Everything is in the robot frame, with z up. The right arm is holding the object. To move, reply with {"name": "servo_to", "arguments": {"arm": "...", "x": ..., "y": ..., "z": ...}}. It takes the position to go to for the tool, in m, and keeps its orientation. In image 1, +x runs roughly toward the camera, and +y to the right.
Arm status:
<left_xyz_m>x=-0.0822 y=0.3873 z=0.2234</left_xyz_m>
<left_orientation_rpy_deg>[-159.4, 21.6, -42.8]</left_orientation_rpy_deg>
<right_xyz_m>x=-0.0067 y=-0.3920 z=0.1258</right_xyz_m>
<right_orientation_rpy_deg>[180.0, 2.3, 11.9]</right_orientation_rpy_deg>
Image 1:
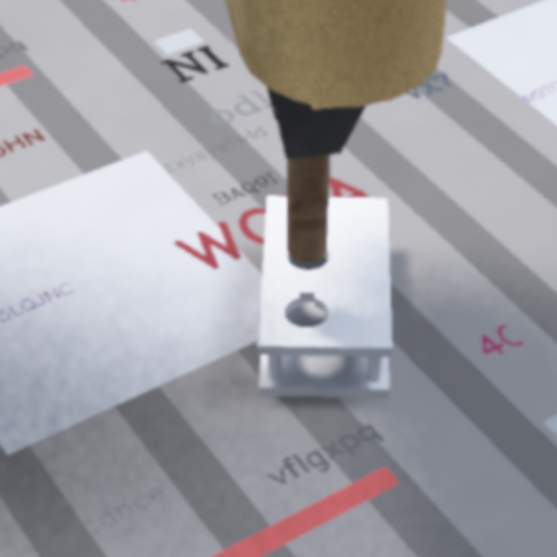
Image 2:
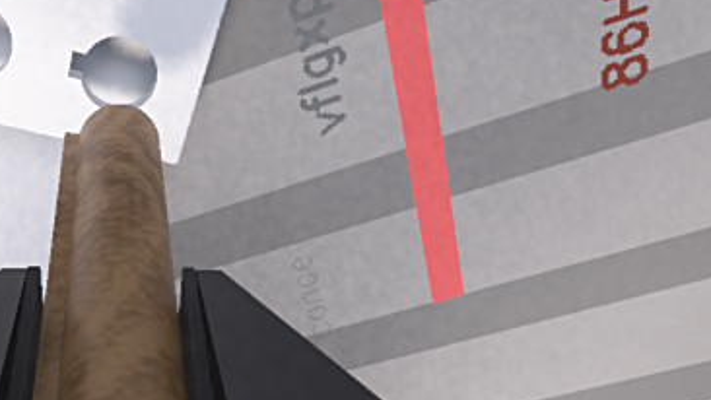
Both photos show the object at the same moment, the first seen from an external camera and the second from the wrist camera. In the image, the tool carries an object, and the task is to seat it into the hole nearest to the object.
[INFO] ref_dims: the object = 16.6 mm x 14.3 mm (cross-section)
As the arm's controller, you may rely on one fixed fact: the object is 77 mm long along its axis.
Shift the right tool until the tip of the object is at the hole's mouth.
{"name": "servo_to", "arguments": {"arm": "right", "x": -0.0079, "y": -0.3920, "z": 0.0938}}

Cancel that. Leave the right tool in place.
{"name": "servo_to", "arguments": {"arm": "right", "x": -0.0067, "y": -0.3920, "z": 0.1258}}
